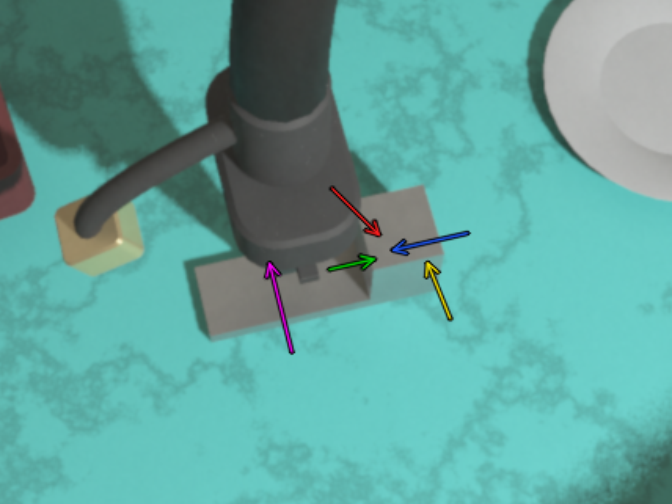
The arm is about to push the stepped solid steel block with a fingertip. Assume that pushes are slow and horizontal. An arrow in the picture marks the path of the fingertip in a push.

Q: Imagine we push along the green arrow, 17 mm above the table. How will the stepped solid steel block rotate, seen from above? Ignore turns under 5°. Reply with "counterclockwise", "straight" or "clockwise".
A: straight
